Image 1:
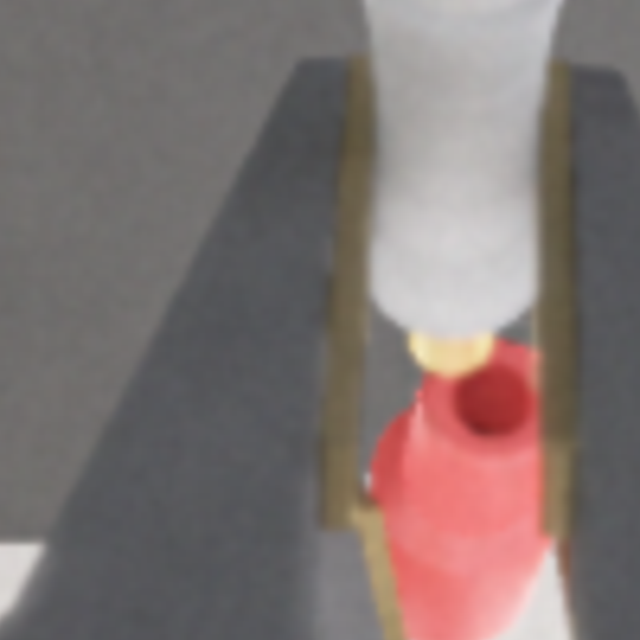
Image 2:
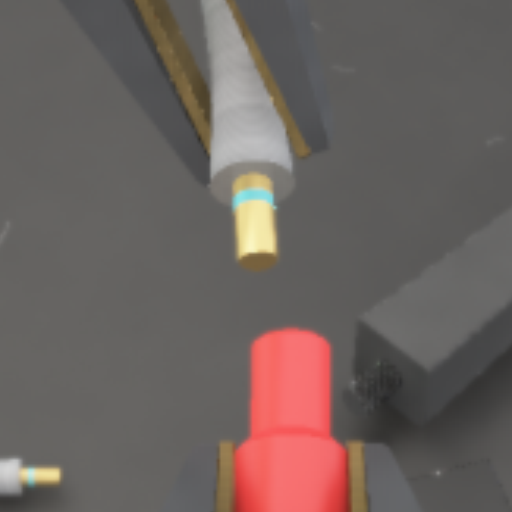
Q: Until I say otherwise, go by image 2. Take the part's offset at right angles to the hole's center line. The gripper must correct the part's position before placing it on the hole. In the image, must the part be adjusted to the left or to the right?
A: To the right
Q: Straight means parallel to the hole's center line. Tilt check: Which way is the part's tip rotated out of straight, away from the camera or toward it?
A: The tip is rotated 4° toward the camera.
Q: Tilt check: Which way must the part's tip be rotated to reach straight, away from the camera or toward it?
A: The tip must be rotated 4° away from the camera.
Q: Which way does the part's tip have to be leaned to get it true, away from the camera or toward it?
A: Away
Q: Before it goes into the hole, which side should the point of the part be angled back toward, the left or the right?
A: It should be angled back toward the left.
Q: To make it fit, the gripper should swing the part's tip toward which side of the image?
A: Left
